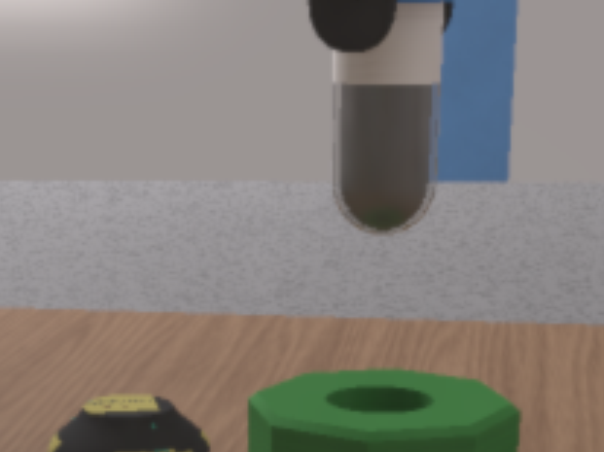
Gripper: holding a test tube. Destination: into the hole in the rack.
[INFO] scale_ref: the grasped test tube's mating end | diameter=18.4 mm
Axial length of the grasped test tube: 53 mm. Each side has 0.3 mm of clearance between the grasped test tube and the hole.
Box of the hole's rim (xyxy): [325, 386, 434, 413]
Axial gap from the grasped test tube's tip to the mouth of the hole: 26 mm
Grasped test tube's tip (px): (382, 233)
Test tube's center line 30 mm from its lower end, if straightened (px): (387, 56)
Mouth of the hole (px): (379, 399)
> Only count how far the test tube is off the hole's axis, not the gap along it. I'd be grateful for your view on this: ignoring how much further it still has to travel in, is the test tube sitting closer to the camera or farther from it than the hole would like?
farther
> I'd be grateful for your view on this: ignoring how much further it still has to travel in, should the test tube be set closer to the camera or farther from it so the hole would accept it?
closer
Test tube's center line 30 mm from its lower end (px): (387, 56)
